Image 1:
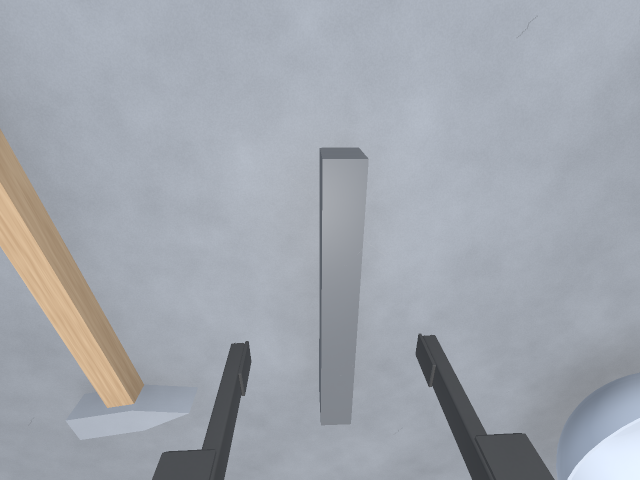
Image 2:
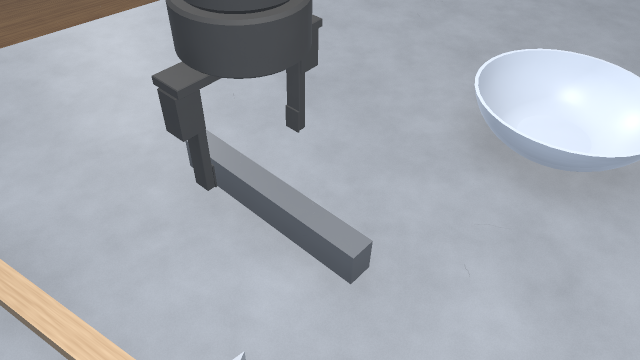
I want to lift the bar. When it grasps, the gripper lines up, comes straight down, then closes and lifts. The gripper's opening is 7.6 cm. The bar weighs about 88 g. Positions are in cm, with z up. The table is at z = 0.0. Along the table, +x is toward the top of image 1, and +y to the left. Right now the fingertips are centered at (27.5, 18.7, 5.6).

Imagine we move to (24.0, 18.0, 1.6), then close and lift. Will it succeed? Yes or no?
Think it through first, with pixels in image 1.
Open fingertips: (275, 344) and (398, 339)
Their height above the table: 1.6 cm
Way in: clear.
The fingers overlap it by 1.2 cm from their tips.
Width at the pads: 1.9 cm
Once gripped, the pads press on it head-on.
Weight: about 88 g
Center of mass: (337, 304), 2.7 cm horizontally from the middle of where it's gripped
The pads can hold that.
Answer: Yes

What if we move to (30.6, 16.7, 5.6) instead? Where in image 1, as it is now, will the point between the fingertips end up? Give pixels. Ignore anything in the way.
(382, 288)

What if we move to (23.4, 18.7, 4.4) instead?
(330, 387)

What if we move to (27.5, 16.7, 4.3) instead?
(371, 326)
